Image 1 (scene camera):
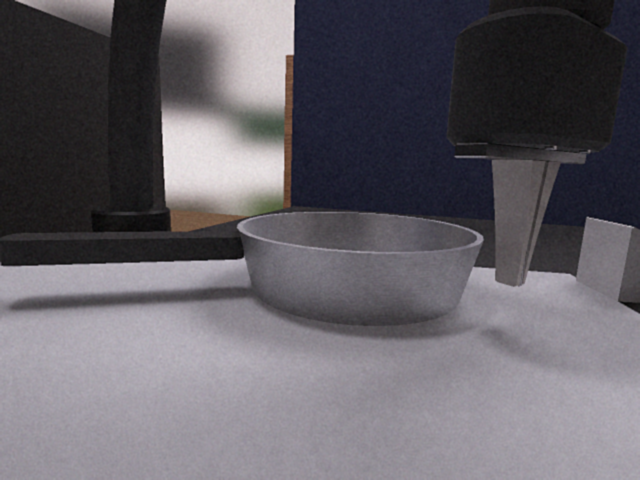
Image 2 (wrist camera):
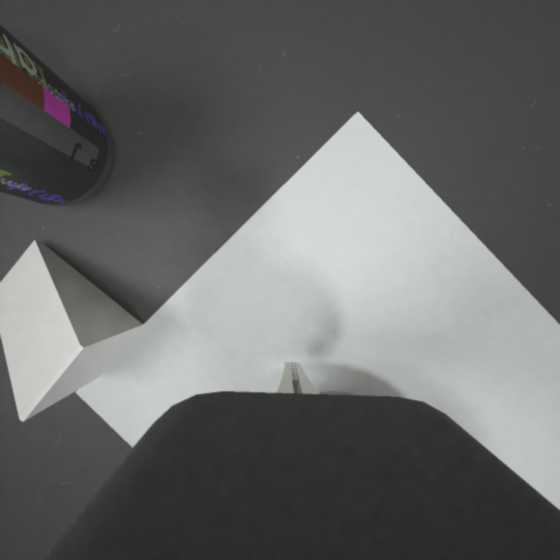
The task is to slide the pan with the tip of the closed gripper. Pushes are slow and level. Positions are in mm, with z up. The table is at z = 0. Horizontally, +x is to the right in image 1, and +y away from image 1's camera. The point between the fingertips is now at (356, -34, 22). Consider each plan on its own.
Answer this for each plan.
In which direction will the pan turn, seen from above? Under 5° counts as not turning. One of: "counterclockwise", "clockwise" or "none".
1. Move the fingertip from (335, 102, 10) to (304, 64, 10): none
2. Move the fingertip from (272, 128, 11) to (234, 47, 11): counterclockwise
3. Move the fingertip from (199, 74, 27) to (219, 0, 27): counterclockwise
